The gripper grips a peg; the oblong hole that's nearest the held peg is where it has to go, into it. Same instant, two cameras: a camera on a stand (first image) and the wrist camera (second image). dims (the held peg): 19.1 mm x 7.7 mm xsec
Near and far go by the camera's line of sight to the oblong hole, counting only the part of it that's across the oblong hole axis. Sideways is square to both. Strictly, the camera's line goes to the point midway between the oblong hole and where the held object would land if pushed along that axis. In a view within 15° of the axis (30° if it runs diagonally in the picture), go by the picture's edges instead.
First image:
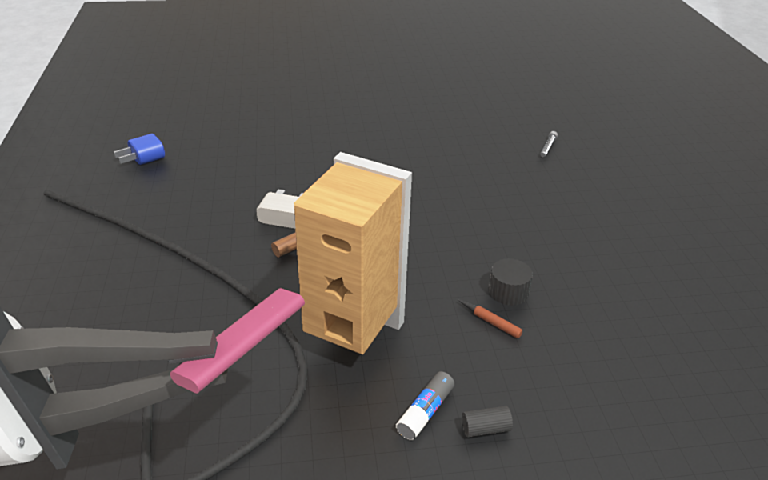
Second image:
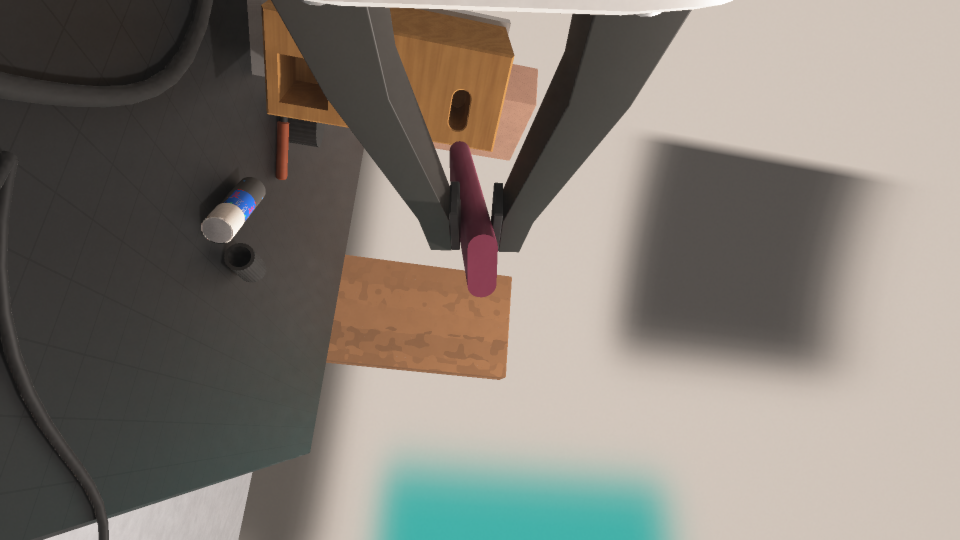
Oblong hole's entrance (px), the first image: (336, 243)
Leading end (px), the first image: (291, 297)
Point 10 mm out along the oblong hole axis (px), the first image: (327, 253)
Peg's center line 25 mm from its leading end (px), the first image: (259, 322)
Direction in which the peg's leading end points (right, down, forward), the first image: [0.55, -0.45, 0.70]
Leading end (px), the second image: (459, 165)
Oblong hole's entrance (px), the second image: (459, 111)
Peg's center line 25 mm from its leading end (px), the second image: (465, 190)
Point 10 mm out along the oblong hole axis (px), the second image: (459, 119)
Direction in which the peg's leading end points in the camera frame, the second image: [-0.12, -0.50, 0.86]
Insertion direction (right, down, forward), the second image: [-0.04, -0.60, 0.80]
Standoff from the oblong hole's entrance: 52 mm
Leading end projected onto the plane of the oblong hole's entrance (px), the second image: (459, 114)
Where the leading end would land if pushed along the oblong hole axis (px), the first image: (338, 244)

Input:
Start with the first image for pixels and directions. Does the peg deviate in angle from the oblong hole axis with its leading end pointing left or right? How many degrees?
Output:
8° right

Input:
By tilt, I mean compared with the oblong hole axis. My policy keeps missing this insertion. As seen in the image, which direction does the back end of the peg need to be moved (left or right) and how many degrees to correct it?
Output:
Right, 8 degrees

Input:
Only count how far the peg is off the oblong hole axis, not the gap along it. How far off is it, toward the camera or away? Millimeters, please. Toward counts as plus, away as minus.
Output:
+1 mm

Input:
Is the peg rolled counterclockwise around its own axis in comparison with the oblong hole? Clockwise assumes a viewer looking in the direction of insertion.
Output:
Yes

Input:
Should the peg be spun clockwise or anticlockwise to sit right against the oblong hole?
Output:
clockwise
